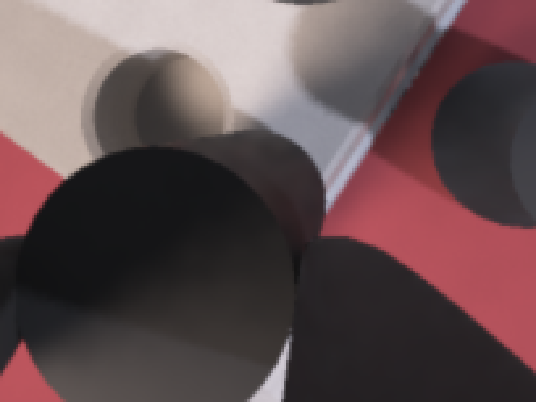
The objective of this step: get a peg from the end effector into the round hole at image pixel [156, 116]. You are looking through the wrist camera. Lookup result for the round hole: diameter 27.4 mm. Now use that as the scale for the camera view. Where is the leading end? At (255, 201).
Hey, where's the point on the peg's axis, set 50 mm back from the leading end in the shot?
(224, 227)
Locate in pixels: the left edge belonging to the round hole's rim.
(90, 116)
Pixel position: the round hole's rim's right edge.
(223, 116)
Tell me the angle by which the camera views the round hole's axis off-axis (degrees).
13 degrees
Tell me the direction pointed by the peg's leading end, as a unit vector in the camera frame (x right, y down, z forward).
[0.11, 0.10, 0.99]
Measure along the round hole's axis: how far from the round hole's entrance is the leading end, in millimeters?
Can't tell exactly when looking along the axis: about 0 to 13 mm. A look from the side would settle it.
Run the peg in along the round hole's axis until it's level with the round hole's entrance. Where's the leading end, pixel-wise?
(261, 198)
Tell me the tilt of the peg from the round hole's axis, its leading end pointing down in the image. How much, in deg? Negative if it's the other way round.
0
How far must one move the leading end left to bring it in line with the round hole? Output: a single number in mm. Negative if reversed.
+21
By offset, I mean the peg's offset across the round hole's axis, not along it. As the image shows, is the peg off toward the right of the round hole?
Yes
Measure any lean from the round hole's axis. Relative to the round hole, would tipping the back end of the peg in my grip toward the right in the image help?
No
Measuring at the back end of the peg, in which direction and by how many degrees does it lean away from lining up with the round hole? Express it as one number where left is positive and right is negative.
-3°
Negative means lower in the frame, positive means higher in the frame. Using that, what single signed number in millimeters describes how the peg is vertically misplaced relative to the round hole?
-16 mm
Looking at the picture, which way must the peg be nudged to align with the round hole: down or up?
Up
